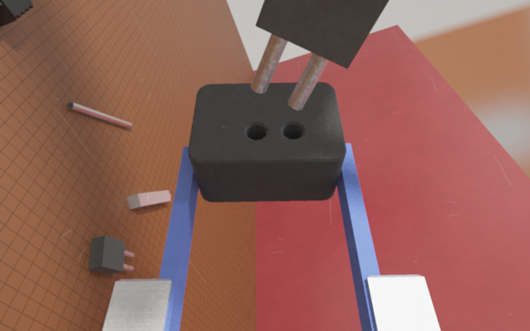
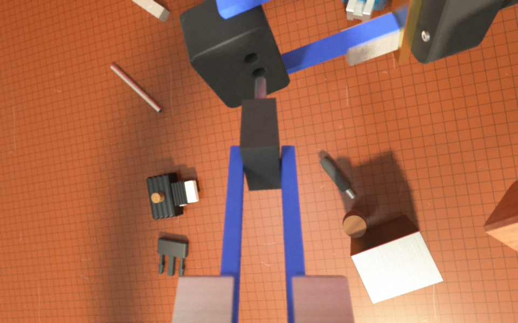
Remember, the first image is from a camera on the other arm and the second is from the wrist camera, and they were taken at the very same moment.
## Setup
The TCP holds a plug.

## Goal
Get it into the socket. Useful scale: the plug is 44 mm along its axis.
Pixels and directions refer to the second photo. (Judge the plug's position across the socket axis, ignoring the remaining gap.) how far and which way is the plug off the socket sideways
0.8 mm left
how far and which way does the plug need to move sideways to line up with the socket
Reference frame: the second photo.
0.8 mm right
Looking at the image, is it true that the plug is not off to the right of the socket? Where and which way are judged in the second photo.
Yes
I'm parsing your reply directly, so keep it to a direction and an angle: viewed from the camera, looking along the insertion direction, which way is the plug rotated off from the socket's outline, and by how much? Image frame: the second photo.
clockwise 14°
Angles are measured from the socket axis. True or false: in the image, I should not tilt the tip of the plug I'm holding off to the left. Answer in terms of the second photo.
False
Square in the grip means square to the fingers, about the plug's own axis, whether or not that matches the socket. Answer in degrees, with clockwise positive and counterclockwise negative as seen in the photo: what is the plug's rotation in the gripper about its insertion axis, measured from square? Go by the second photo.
-5°
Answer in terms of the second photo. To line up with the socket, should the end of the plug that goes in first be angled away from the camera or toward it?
toward
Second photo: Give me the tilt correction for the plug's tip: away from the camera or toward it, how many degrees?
Toward the camera, 21°
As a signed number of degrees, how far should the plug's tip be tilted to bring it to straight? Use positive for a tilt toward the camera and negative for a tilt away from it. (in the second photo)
+21°
